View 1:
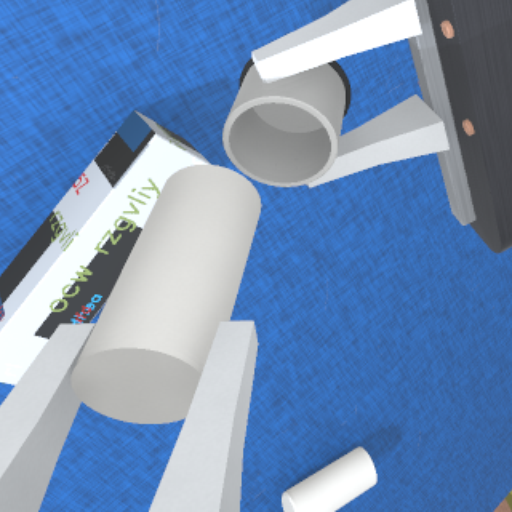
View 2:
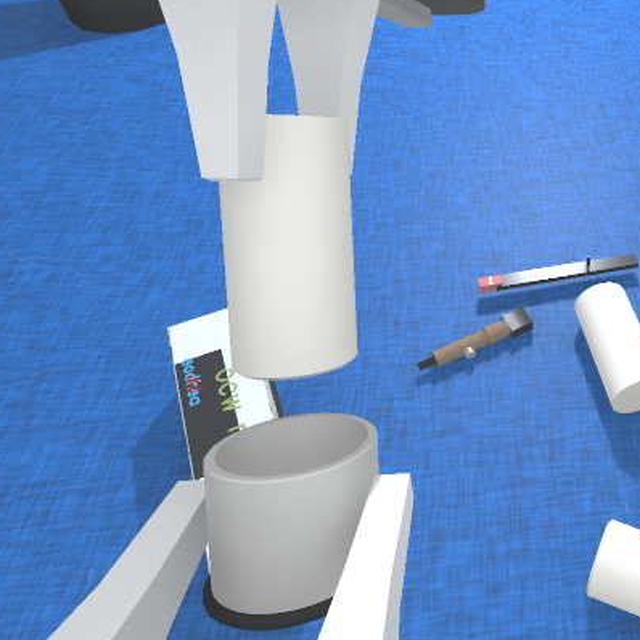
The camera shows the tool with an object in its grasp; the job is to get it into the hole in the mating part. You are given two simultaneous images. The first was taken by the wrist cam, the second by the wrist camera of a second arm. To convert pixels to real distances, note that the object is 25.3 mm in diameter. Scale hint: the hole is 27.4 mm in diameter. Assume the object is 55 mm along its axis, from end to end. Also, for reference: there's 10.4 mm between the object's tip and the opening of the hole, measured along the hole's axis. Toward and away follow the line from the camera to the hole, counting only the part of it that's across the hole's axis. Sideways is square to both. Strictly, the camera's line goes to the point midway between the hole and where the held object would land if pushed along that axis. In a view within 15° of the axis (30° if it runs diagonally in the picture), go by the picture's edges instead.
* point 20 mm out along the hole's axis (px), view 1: x=266, y=192
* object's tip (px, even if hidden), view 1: x=213, y=199
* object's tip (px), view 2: x=297, y=362
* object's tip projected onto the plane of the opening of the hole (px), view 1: x=223, y=174
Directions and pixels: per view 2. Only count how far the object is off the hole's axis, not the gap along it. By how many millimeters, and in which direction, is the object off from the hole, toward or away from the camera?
20 mm away from the camera
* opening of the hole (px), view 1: x=280, y=144
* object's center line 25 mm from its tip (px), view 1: x=185, y=270
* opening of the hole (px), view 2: x=295, y=442
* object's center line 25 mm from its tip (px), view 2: x=291, y=254
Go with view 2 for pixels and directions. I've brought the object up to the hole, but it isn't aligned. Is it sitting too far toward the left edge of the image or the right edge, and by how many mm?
The right edge, 1 mm
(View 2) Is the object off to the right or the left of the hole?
It's off to the right.
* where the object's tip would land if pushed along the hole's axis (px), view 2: x=299, y=406
